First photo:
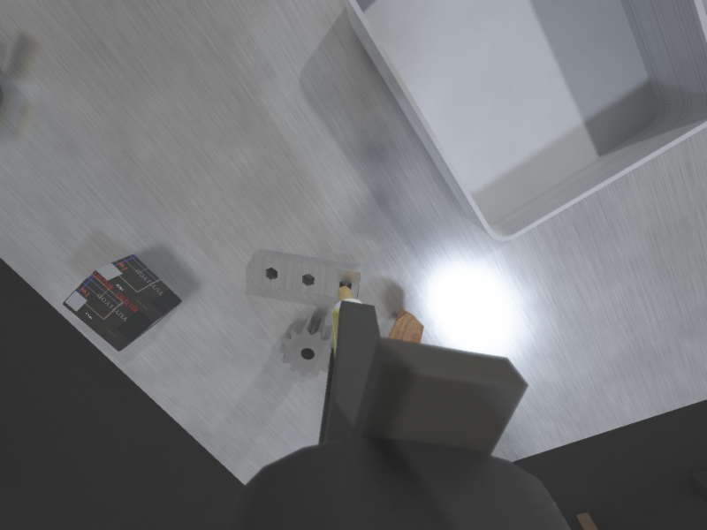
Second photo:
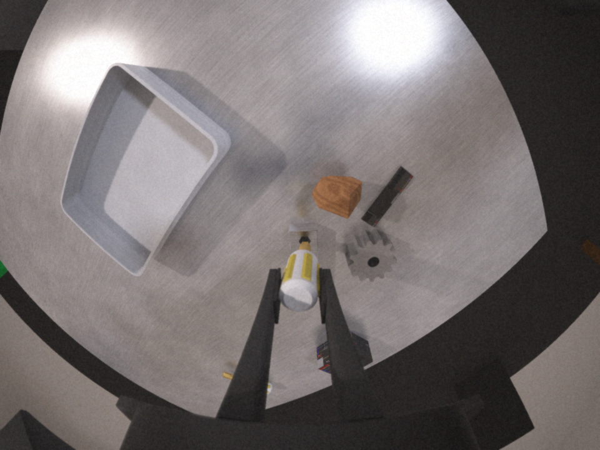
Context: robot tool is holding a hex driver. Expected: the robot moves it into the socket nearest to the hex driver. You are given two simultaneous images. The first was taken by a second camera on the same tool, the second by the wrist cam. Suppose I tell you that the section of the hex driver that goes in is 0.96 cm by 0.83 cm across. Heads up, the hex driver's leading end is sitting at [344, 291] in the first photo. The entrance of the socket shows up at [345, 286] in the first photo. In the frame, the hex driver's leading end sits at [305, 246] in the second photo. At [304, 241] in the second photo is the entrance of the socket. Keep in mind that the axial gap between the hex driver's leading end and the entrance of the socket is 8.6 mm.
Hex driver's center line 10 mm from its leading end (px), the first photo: [345, 297]
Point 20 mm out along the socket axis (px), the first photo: [342, 298]
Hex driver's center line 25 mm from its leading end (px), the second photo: [303, 258]
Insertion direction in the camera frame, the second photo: [0.00, -0.45, 0.90]
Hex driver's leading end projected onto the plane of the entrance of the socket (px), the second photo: [305, 241]
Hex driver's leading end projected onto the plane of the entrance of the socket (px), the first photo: [345, 286]
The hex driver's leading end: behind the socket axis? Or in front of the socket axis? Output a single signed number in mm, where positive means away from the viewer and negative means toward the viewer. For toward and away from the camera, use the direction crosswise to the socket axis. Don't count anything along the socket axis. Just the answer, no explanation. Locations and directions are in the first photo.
0
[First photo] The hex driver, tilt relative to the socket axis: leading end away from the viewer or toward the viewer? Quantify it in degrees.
5 deg away
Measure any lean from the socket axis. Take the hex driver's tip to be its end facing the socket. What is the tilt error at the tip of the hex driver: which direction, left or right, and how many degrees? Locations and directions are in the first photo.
Left, 11°
